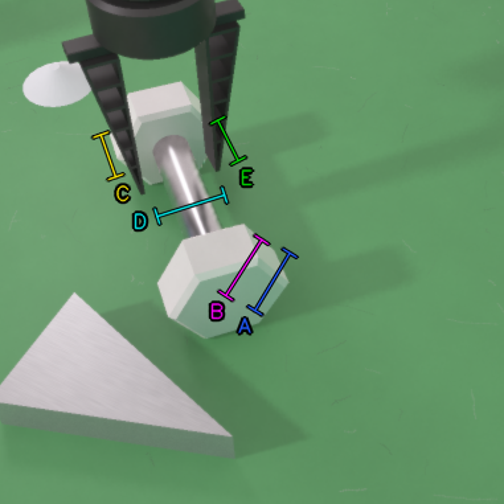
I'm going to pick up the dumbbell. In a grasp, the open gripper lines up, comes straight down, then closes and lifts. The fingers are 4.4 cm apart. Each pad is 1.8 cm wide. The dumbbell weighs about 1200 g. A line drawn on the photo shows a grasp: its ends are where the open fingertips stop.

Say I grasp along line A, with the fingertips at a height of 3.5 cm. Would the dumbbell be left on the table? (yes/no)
yes
